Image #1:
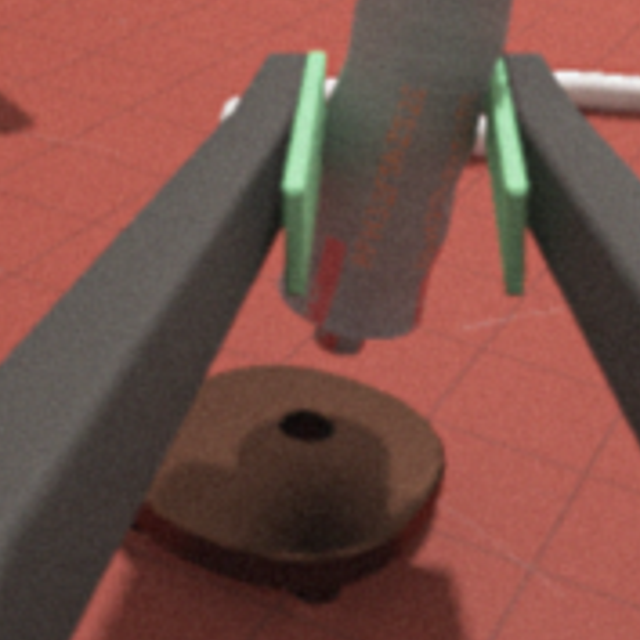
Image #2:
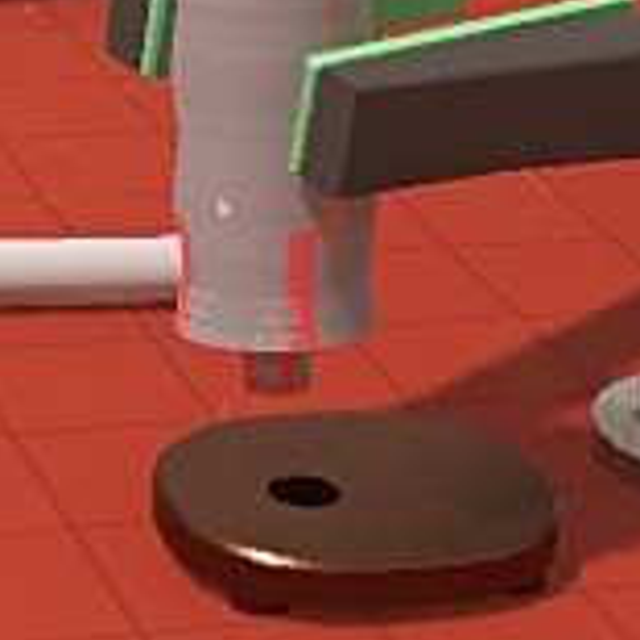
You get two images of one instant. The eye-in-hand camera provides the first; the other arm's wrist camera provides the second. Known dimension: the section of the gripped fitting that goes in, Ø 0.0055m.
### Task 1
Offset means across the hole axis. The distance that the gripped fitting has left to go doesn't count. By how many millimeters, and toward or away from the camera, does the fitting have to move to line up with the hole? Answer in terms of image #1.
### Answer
2 mm toward the camera.
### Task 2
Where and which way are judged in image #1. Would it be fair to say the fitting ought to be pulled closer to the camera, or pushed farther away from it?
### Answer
pulled
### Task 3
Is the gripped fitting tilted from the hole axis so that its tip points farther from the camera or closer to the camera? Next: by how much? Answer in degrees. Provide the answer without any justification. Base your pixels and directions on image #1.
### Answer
0°
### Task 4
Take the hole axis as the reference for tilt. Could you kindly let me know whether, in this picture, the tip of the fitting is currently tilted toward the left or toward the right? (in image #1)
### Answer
The tip is tilted toward the left.
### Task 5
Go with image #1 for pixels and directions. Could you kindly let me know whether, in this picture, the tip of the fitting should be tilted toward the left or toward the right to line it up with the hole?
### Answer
The tip should be tilted toward the right.
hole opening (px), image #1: [307, 425]
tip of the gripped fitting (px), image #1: [337, 342]
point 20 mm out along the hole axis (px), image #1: [330, 248]
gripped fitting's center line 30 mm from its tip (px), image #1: [415, 75]
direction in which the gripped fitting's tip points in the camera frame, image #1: [-0.26, 0.93, 0.26]
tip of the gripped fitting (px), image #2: [278, 387]
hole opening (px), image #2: [304, 491]
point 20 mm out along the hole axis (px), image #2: [324, 255]
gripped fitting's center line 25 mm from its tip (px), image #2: [274, 72]
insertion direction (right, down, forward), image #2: [-0.10, 0.92, 0.39]
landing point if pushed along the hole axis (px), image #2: [269, 487]
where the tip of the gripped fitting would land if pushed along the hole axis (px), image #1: [327, 417]
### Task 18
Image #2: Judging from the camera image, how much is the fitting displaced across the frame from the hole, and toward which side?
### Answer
3 mm toward the left
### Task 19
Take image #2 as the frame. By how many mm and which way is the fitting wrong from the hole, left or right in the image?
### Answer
3 mm left
